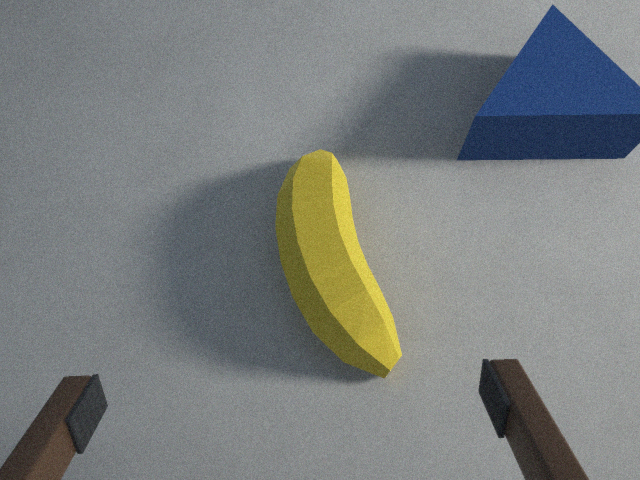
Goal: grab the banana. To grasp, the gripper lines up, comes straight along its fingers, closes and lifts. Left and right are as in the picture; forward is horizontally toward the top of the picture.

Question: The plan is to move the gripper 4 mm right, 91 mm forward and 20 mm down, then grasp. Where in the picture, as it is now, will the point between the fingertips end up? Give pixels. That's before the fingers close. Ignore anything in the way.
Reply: (311, 143)

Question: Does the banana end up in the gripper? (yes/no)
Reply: no
